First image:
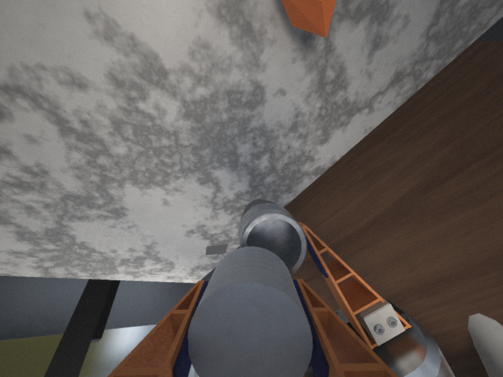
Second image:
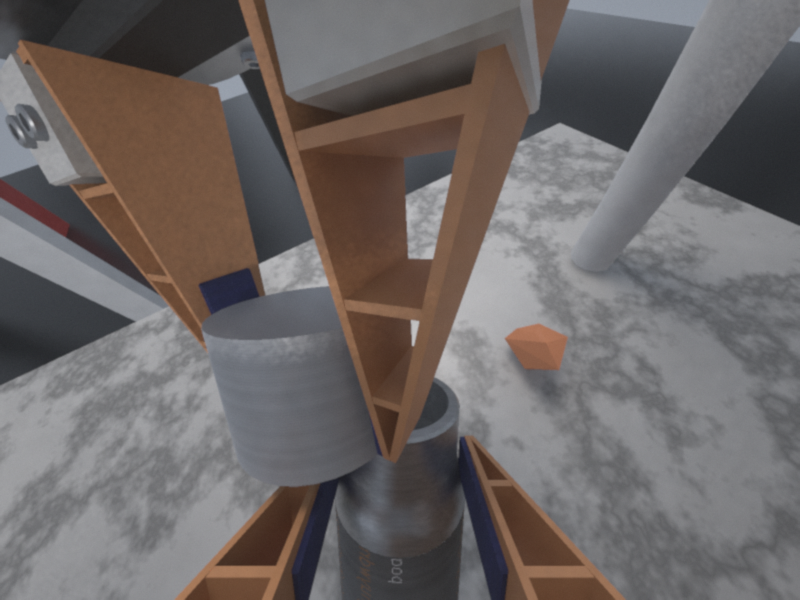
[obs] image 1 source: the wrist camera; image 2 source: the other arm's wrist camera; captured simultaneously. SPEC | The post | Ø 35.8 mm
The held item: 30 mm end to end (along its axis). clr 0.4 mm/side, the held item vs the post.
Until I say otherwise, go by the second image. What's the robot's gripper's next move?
Swing the held item's back end 4° right, pivoting on its leading end. Shift the held item 20.7 mm right and 8.1 mm away from the camera. Then push it straight on.
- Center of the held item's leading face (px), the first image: [251, 285]
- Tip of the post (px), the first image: [273, 246]
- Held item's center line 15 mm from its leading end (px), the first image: [250, 308]
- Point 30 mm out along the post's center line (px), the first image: [286, 274]
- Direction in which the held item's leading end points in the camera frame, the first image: [0.02, -0.04, 1.00]
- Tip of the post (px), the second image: [400, 397]
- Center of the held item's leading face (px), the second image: [326, 413]
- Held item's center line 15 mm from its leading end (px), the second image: [318, 361]
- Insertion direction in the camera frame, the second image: [0.00, 0.98, 0.22]
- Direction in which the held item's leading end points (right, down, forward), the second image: [0.06, 0.96, 0.26]
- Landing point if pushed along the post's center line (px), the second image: [326, 421]
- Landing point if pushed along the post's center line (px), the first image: [251, 283]

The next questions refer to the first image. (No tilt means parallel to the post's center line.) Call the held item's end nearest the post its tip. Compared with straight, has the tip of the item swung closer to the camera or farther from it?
closer

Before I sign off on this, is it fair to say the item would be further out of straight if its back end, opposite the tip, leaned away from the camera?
Yes
